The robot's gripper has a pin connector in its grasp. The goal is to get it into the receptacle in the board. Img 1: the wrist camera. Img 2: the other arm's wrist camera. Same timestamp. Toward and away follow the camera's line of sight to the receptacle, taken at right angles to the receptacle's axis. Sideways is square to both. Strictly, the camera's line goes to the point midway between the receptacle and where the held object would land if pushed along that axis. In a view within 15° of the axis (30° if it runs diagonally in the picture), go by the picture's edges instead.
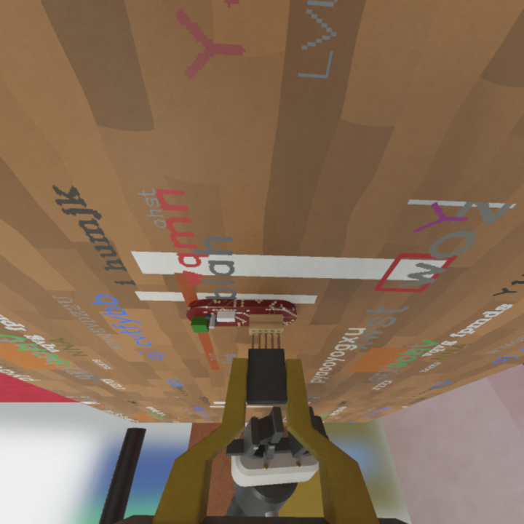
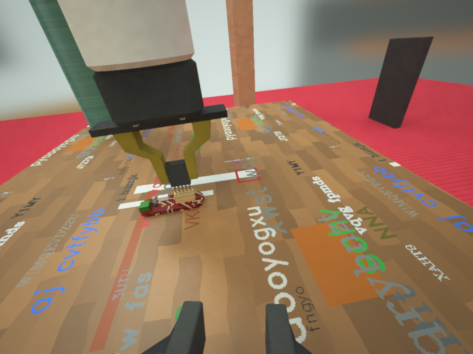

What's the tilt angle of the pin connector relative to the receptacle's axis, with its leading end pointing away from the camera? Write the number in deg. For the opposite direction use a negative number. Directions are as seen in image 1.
-0.1

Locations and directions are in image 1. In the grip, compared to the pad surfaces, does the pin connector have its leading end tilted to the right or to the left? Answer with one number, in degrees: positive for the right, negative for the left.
-1.1

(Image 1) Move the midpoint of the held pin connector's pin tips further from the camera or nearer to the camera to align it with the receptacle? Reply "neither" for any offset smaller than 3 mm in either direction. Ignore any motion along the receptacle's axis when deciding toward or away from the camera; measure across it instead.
neither

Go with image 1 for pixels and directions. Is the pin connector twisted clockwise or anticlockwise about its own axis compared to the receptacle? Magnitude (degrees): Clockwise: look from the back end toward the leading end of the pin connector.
0.0°
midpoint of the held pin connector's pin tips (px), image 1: (265, 336)
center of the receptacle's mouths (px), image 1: (266, 332)
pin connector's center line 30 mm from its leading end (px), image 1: (266, 398)
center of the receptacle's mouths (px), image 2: (183, 192)
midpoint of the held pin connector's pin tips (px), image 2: (183, 190)
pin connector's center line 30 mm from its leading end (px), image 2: (175, 163)
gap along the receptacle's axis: 2 mm
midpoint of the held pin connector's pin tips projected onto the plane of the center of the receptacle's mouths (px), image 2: (183, 192)
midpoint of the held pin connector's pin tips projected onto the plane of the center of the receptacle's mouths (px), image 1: (265, 332)

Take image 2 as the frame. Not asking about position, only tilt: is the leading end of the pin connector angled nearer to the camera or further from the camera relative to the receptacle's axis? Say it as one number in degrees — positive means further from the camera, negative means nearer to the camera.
+0.1
